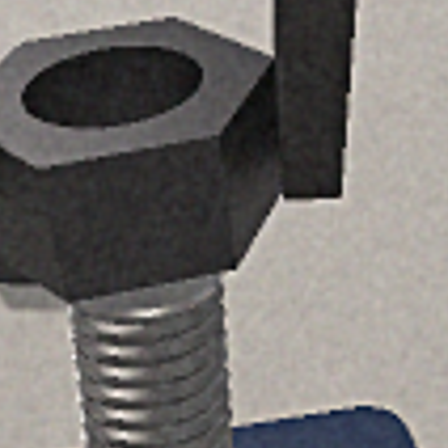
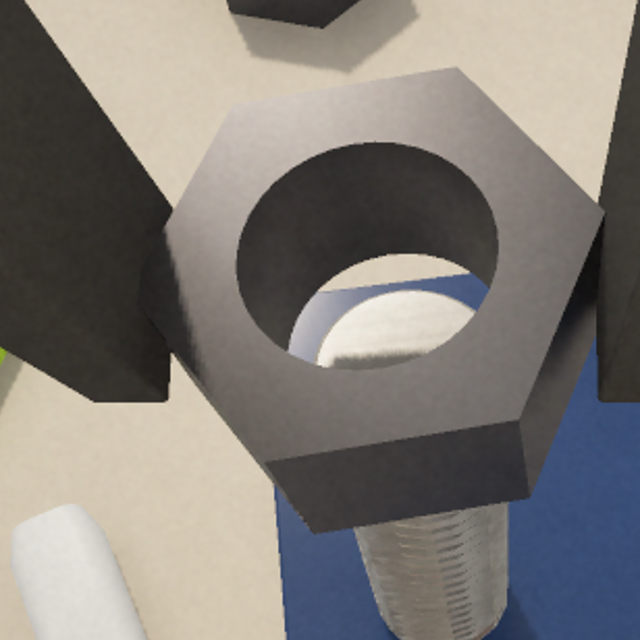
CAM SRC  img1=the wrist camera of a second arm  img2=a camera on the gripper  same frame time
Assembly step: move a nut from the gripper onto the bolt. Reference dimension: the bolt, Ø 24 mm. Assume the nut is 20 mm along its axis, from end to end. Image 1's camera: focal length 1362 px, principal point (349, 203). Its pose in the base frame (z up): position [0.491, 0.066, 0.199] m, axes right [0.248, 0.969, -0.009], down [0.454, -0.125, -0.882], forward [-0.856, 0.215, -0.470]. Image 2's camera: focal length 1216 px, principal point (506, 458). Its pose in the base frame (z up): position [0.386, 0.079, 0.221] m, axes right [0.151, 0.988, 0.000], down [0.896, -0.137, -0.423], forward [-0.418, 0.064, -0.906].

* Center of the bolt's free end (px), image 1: (143, 271)
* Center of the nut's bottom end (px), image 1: (135, 213)
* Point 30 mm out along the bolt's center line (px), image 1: (125, 85)
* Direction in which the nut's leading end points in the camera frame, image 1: [0.07, 0.85, 0.52]
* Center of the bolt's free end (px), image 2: (408, 368)
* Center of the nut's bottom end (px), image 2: (399, 351)
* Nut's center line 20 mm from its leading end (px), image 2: (367, 253)
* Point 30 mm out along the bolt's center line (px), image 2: (385, 216)
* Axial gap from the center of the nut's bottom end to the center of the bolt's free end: 12.3 mm
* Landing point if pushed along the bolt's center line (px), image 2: (407, 404)
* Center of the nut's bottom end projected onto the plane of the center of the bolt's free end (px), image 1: (142, 288)
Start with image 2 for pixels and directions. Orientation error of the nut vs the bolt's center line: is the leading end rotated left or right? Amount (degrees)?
Right, 4°
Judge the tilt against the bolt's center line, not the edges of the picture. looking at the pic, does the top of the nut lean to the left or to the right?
left
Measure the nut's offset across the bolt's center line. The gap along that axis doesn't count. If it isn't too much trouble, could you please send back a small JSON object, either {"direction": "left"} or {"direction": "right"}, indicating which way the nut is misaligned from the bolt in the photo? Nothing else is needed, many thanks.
{"direction": "left"}
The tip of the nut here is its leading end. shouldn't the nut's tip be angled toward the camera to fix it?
yes
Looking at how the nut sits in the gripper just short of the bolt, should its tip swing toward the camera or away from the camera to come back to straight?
Its tip should swing 3° toward the camera.
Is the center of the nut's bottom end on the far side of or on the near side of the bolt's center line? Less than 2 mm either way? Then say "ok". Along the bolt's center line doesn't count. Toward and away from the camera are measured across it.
Near side
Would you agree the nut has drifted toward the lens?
Yes
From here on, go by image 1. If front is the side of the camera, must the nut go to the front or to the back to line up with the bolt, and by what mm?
To the back, 4.7 mm.
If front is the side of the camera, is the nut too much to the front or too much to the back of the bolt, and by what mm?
Too much to the front, 4.7 mm.
